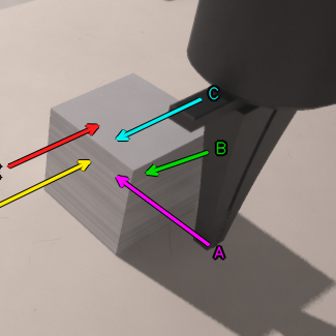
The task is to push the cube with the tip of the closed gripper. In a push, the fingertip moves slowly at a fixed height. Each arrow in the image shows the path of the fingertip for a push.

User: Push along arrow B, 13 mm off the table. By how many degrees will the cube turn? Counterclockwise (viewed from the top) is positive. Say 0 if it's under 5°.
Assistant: 0
